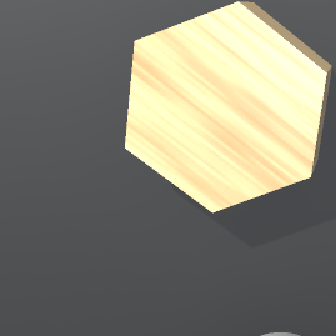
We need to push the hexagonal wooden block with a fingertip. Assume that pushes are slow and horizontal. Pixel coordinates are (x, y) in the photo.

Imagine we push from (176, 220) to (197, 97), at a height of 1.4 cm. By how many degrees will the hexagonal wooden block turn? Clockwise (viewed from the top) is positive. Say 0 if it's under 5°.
20

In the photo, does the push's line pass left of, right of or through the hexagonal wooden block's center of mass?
Left of it

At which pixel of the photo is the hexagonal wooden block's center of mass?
(233, 105)

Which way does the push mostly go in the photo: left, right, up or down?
up
